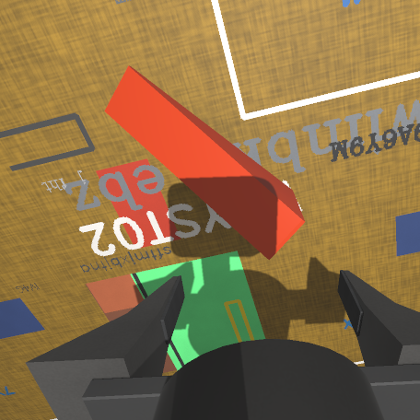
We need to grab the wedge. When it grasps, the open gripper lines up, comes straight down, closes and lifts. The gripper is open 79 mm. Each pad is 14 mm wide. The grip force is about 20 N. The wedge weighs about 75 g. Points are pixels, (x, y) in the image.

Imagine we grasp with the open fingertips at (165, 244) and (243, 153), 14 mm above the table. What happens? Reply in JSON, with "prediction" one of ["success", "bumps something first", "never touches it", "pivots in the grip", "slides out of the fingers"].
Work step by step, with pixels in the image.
Way in: clear.
The fingers overlap it by 20 mm from their tips.
Width at the pads: 28 mm
Once gripped, the pads press on it head-on.
Weight: about 75 g
Center of mass: (227, 177), 2 mm horizontally from the middle of where it's gripped
The pads can hold that.
Answer: {"prediction": "success"}
